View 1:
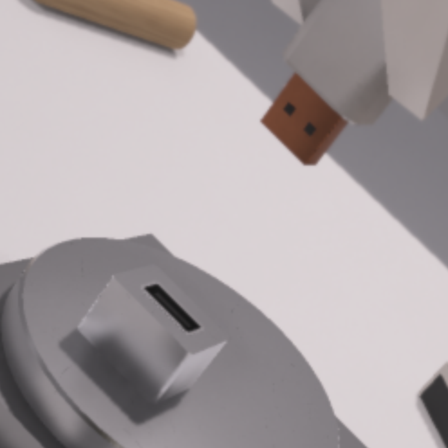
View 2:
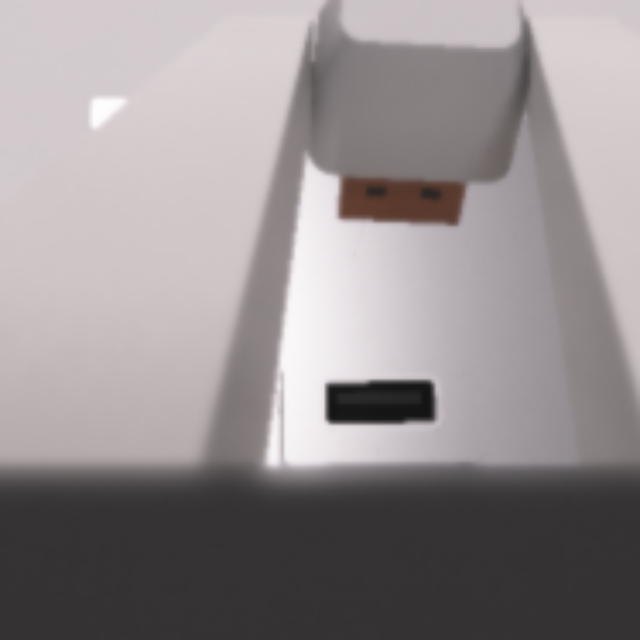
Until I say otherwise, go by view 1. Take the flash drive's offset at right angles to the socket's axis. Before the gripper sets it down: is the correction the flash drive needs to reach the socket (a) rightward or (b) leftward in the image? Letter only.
a
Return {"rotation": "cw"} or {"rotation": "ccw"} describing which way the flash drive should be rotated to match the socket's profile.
{"rotation": "ccw"}
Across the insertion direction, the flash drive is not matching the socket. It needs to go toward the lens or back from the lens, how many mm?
Toward the lens, 2 mm.
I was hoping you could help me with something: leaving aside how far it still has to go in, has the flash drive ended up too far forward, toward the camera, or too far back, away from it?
back
